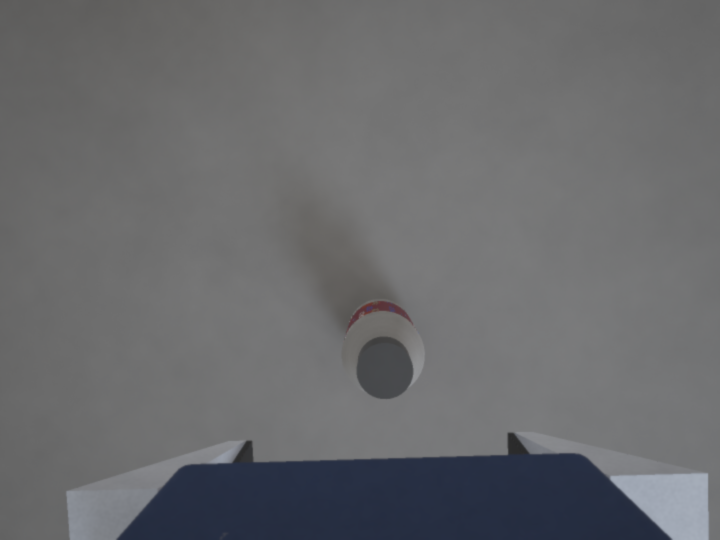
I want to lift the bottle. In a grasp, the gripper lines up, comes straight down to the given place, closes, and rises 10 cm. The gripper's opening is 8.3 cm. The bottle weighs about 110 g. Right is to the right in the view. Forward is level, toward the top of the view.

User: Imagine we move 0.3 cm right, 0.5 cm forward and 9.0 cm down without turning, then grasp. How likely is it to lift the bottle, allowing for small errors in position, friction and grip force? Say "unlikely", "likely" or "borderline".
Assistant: likely

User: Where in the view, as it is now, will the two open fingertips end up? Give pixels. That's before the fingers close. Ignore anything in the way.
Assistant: (304, 365) and (460, 359)

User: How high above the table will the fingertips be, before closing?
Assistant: 9.1 cm

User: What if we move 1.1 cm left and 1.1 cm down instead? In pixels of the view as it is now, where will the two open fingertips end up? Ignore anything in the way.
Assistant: (230, 438) and (465, 431)

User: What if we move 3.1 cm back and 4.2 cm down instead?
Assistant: (281, 478) and (475, 473)
